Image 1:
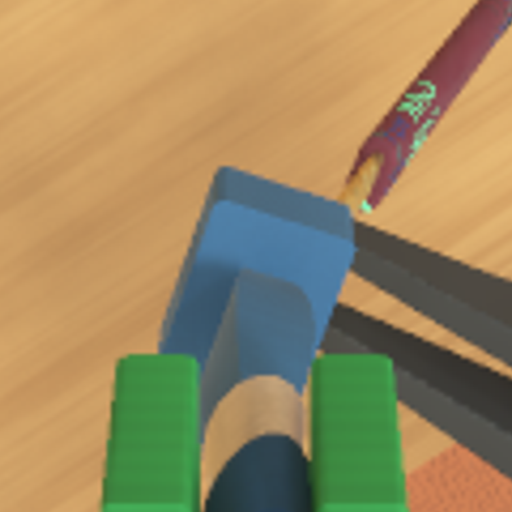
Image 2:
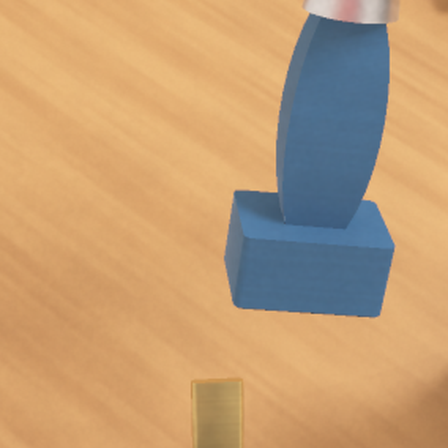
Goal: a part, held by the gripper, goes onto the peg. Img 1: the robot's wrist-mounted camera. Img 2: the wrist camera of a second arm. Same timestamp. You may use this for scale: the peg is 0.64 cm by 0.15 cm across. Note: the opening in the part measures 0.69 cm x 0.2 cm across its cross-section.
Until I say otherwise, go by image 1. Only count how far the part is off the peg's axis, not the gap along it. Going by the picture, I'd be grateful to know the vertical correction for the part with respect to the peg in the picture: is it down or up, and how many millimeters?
Down, 10 mm

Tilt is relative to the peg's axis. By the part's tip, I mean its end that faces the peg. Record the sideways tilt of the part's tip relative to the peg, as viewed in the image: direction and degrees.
Left, 17°

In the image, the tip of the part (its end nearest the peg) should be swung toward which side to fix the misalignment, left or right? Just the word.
right

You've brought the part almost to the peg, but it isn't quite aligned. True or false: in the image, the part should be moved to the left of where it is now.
True
